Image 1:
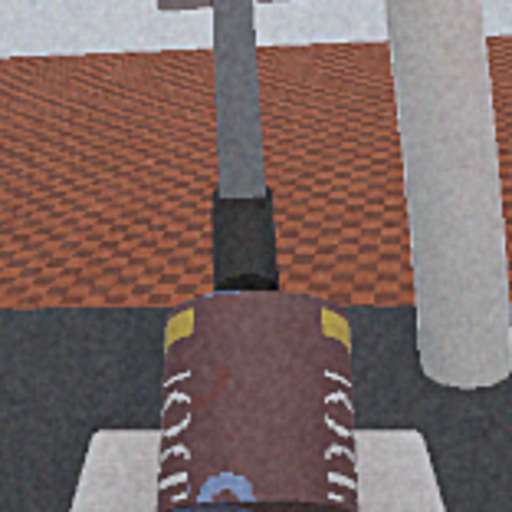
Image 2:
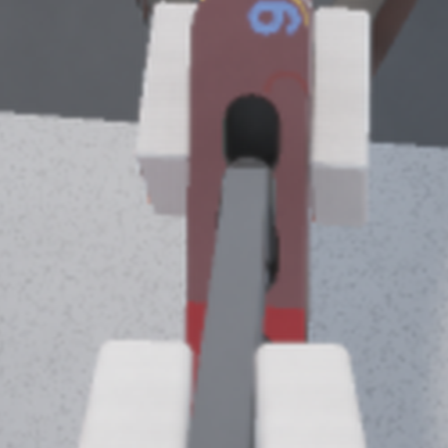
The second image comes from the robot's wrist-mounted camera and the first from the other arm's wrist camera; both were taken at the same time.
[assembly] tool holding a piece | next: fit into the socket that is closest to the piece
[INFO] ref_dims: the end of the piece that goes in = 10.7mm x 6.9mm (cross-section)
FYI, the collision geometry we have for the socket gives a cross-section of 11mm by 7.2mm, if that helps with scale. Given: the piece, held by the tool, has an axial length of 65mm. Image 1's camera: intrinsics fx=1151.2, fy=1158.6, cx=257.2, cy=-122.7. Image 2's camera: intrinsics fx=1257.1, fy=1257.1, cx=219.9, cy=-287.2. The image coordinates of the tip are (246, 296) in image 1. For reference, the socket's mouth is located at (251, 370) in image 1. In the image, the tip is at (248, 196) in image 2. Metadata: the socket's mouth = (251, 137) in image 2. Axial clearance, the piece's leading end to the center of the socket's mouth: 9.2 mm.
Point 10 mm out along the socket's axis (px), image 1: (251, 270)
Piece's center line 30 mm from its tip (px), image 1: (235, 63)
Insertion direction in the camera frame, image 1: [0.00, 0.76, -0.65]
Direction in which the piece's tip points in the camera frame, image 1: [0.05, 0.71, -0.70]
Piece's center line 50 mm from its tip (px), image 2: (226, 436)
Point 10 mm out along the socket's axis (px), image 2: (244, 161)
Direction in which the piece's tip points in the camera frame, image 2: [0.06, -0.05, 1.00]
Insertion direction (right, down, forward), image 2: [0.12, 0.02, 0.99]
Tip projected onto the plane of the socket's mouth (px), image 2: (255, 172)
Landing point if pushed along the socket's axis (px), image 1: (245, 386)
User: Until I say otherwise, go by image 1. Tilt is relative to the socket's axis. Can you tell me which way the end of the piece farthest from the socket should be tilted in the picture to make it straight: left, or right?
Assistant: Right
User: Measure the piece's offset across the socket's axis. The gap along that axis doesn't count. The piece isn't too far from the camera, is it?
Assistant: Yes, it is.
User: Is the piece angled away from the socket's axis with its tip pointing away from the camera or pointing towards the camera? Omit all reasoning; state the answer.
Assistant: Towards
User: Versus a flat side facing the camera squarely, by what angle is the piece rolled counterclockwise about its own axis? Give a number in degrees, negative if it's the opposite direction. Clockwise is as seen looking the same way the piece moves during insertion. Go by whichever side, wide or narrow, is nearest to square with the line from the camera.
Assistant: +1
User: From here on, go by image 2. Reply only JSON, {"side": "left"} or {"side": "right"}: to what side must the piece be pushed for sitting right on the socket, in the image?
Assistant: {"side": "left"}
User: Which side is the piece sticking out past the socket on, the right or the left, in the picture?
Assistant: right
